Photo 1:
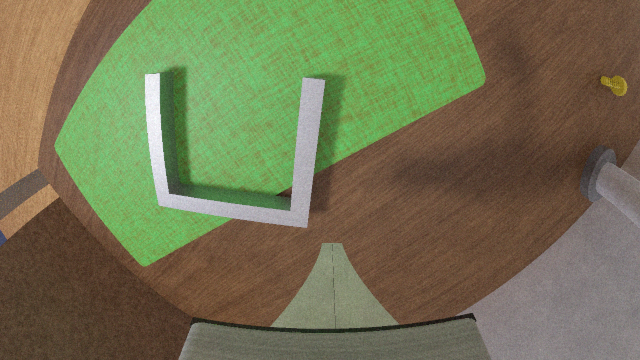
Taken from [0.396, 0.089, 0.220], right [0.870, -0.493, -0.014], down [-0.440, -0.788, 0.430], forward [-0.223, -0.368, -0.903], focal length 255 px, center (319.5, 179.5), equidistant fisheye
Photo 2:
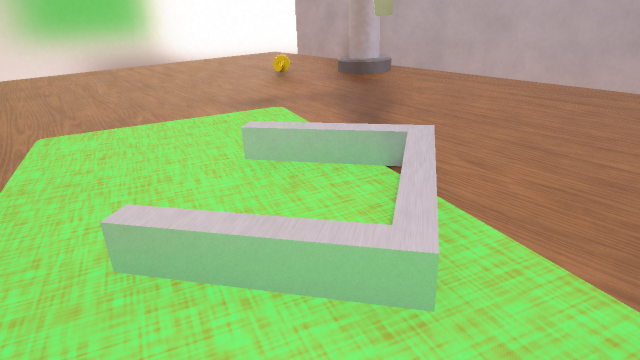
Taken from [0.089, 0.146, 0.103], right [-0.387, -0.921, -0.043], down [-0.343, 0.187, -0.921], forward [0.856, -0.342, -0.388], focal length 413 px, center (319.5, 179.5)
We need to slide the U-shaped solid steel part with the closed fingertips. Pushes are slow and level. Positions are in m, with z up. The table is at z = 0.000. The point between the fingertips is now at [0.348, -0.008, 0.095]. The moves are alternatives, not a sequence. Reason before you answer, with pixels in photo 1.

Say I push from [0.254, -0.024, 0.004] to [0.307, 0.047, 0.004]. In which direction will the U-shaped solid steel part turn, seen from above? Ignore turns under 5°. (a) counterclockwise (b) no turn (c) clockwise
Center of mass: [227, 166]
Path: [260, 234] to [261, 157]
Looking along the push, its line passes 0.031 m right of the center of mass.
Pushing on the right turns it counterclockwise.
Answer: a

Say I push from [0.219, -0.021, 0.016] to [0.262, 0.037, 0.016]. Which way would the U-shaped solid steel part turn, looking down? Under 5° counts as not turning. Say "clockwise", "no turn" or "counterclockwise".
Center of mass: [227, 166]
Path: [233, 249] to [228, 192]
Looking along the push, its line passes 0.001 m right of the center of mass.
That leaves almost no lever to turn it.
Answer: no turn

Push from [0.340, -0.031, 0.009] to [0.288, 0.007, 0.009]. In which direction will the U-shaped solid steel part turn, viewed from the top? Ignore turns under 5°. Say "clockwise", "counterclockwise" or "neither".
Center of mass: [227, 166]
Path: [333, 209] to [268, 201]
Looking along the push, its line passes 0.034 m left of the center of mass.
Pushing on the left turns it clockwise.
Answer: clockwise
